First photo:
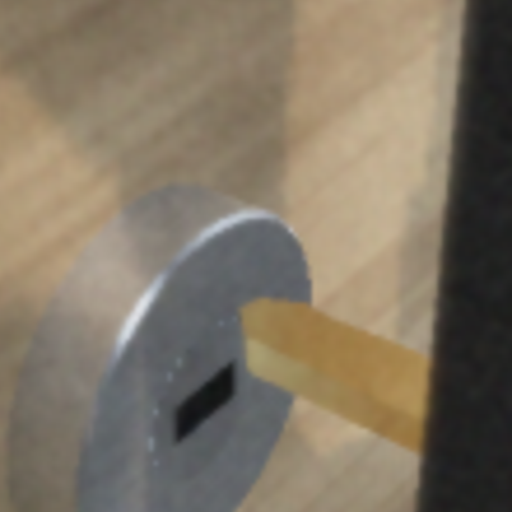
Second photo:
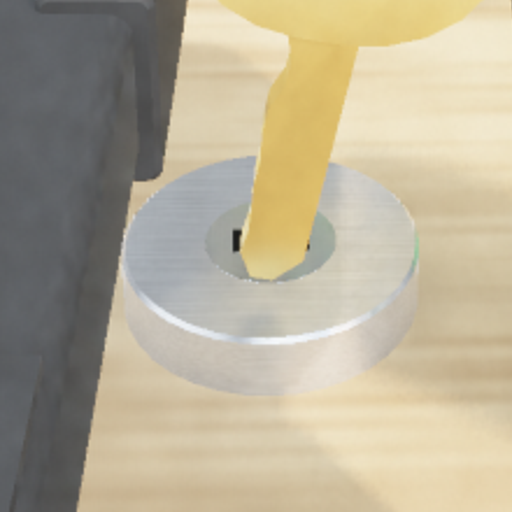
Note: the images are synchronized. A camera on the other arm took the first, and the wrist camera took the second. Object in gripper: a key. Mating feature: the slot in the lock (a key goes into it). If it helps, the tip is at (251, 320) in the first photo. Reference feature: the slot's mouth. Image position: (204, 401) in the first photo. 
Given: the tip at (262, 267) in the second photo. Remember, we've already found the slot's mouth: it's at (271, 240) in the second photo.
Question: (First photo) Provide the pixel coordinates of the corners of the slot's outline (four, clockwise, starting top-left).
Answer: (174, 408), (234, 357), (234, 395), (174, 446)

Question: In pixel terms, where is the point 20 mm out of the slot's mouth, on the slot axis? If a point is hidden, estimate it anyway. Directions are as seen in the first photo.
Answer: (442, 507)

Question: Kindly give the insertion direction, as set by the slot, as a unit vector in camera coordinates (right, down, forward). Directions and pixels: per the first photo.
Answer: [-0.83, -0.36, 0.44]

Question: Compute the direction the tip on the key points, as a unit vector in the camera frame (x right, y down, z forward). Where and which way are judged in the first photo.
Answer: [-0.70, -0.34, 0.62]

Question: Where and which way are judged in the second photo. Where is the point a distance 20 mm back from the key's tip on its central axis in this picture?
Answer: (301, 107)

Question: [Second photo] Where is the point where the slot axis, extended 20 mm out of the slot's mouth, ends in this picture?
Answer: (268, 67)

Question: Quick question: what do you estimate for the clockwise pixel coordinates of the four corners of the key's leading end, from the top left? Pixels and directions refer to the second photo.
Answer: (252, 254), (273, 258), (272, 280), (250, 276)

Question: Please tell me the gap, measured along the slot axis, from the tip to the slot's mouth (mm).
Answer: 3.5

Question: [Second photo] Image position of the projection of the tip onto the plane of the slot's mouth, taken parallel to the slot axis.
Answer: (262, 296)

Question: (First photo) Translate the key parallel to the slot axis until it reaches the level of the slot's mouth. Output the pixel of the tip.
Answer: (210, 303)

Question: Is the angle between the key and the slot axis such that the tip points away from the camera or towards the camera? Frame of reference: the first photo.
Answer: Away

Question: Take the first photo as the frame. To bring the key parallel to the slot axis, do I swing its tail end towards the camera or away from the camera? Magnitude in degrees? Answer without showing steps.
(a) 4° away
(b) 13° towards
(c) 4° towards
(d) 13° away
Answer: d

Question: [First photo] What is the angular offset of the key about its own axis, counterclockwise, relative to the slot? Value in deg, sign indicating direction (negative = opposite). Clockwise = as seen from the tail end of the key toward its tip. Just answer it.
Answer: -2

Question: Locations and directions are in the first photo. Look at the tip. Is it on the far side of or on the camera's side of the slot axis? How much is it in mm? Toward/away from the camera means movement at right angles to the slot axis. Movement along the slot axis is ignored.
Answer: 5.1 mm to the camera's side

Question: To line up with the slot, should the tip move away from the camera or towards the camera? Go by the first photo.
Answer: Away

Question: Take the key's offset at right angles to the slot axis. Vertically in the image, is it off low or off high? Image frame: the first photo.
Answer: High

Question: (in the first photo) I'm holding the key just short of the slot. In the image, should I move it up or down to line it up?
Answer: down

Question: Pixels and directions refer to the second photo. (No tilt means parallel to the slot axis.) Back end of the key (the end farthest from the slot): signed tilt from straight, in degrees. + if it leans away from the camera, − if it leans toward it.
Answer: -7°

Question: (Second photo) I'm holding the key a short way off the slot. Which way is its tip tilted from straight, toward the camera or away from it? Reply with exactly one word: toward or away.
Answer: away

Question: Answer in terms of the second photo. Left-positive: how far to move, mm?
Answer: -0.9 mm

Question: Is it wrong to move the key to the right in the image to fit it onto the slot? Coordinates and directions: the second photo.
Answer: No
